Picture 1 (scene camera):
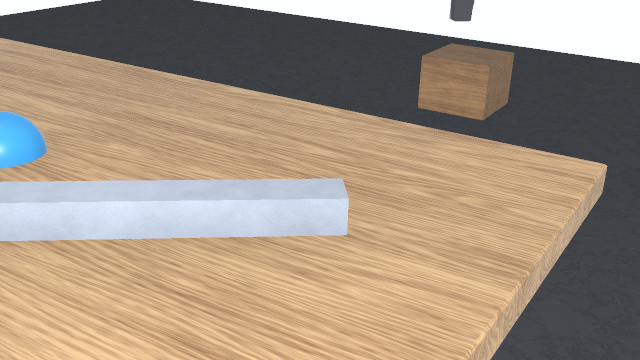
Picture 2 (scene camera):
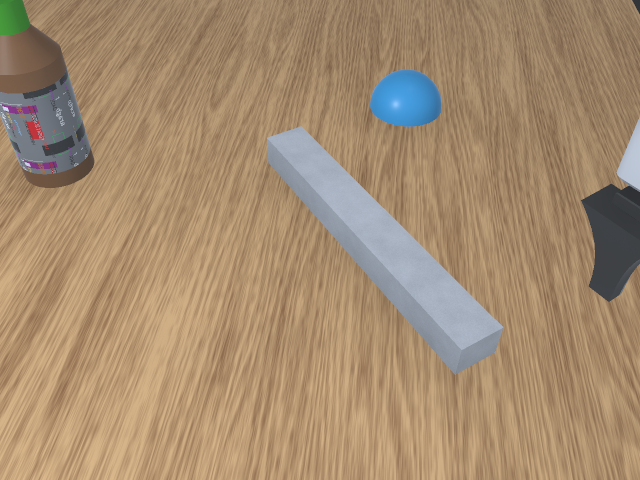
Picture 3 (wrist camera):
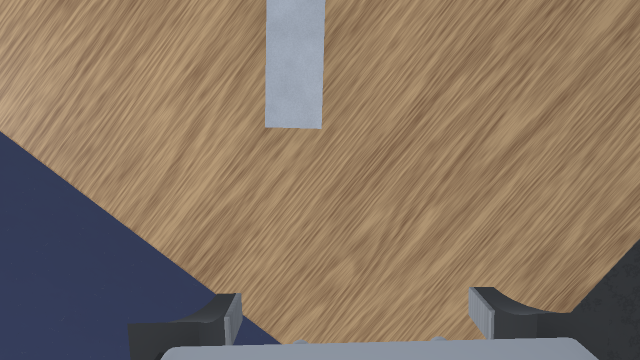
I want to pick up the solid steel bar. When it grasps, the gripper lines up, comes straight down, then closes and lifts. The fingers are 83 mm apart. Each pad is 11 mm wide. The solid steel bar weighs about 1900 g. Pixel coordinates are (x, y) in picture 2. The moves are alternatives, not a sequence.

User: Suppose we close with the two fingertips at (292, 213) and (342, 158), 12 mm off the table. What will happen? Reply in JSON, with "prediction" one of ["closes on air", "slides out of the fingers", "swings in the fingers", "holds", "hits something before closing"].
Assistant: {"prediction": "swings in the fingers"}

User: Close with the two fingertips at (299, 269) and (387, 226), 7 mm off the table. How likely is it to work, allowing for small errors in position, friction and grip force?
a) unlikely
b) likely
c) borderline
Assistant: c
